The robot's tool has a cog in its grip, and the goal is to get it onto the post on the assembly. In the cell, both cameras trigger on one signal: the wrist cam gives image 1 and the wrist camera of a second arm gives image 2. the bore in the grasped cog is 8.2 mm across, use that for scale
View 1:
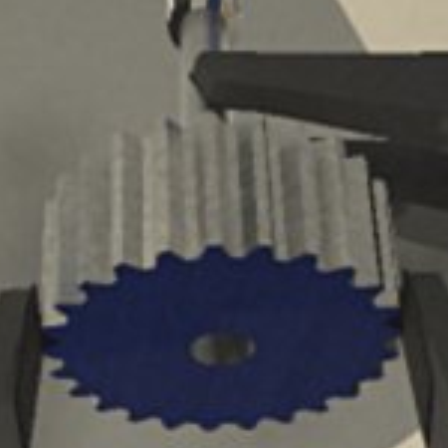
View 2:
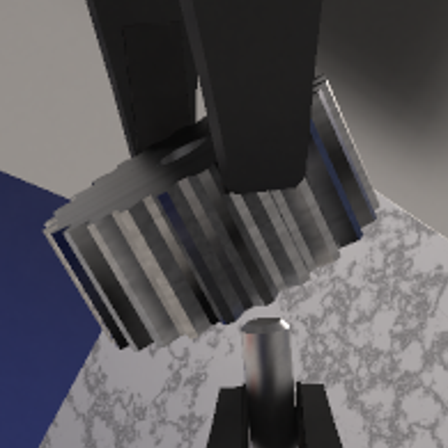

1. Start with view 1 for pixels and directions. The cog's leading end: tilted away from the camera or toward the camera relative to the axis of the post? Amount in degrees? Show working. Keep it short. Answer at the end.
If it were straight, the cog would be seen about 31° from end-on
It's seen about 54° from end-on
Its tail end leans 54 - 31 = 23° away from the camera, so its leading end points toward the camera
So: Toward, 23°
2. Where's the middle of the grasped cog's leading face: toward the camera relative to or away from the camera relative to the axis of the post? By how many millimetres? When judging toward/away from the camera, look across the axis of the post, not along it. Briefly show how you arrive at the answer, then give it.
View 1: leading end at (216, 226), post at (208, 171)
View 2: leading end at (240, 267), post at (264, 321)
Let g be the gap along the axis, d the offset away from view 1's camera, and s the offset to the right in view 1
s ≈ 0.9 mm
In view 1 it looks 7.4 mm out along the axis: 0.49 g + 0.87 d = 7.4
In view 2 it looks 8.5 mm out along the axis: 0.98 g - 0.06 d - 0.2 s = 8.5
Solving: g = 9.1 mm, d = 3.4 mm
So: Away, 3.4 mm
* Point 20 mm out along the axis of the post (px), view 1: (211, 248)
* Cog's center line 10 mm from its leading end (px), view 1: (219, 287)
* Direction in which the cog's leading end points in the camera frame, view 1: [-0.03, -0.88, 0.48]
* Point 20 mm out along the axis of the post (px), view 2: (252, 193)
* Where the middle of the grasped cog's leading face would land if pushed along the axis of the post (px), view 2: (246, 325)
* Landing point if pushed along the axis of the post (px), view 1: (215, 192)
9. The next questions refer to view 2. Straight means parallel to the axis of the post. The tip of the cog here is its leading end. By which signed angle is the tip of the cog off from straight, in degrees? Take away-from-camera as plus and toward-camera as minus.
+8°
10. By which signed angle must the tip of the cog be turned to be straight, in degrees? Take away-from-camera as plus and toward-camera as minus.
-8°
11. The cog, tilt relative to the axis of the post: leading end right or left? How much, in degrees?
Right, 21°
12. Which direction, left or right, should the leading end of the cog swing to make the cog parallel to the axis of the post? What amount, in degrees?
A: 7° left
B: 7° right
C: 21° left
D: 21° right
C
